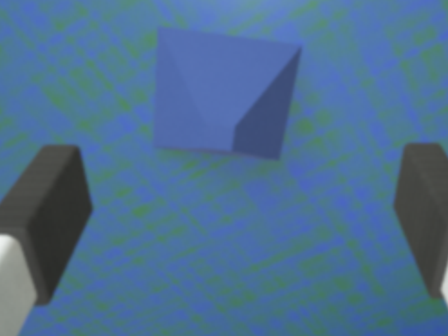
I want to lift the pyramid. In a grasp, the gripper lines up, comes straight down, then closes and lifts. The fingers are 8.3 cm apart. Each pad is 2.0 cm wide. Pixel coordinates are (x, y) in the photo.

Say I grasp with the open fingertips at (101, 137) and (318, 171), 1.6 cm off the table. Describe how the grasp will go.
It slips out of the fingers as they lift.
